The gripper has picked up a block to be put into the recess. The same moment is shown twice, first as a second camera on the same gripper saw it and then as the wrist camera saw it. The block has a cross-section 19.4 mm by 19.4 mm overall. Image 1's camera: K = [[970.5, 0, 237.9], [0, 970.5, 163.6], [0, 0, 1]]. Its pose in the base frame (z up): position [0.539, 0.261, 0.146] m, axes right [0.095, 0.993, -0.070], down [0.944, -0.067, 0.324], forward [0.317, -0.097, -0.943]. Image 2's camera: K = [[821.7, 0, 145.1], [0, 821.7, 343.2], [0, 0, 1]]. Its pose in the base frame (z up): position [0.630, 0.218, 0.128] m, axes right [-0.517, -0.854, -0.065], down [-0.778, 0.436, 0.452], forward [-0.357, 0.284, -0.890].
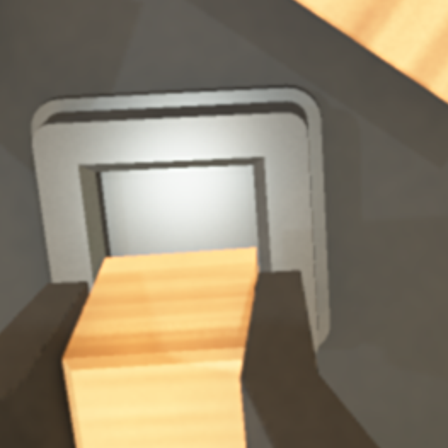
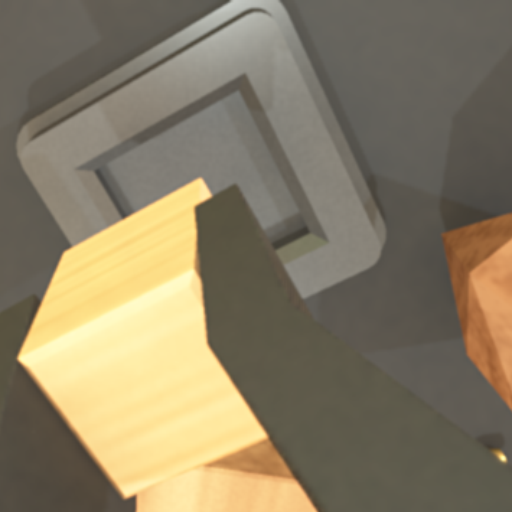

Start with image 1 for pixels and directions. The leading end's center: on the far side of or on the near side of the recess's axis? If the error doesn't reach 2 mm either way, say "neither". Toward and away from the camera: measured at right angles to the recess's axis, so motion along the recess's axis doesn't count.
neither
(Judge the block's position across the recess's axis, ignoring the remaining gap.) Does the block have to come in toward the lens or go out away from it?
out
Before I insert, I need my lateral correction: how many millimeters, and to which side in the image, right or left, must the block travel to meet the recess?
4.1 mm, left
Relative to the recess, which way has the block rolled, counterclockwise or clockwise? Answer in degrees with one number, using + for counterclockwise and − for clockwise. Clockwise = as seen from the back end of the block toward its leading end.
1
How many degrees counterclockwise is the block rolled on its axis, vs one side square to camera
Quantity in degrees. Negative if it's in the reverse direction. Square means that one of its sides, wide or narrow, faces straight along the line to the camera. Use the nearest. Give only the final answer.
16
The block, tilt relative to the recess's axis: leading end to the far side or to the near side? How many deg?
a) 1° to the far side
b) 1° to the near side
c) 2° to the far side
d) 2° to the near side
c
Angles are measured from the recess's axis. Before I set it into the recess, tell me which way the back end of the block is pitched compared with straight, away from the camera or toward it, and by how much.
Toward the camera by 2°
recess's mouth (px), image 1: (178,247)
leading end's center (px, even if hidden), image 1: (188,318)
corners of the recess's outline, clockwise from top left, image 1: (92,176), (251,169), (261,315), (110,319)
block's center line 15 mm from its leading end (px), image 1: (177,376)
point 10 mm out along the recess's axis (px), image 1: (169,275)
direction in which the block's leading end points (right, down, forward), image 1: [0.04, -0.30, 0.95]
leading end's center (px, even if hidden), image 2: (171,277)
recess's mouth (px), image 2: (202,206)
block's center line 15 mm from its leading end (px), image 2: (163,334)
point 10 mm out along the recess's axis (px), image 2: (202,228)
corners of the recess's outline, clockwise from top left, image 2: (92,174), (239,92), (311,237), (171,306)
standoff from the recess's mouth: 23.2 mm
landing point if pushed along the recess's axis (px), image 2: (177,219)
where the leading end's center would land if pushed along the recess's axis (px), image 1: (206,246)
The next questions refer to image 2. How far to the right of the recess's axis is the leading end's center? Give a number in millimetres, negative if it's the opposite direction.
-3.8
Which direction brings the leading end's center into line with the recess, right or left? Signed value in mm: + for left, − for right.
-3.8
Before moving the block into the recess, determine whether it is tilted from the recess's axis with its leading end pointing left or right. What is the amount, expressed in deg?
1° right
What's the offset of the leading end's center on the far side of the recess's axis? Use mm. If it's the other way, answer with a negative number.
2.2
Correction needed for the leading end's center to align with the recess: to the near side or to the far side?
near side
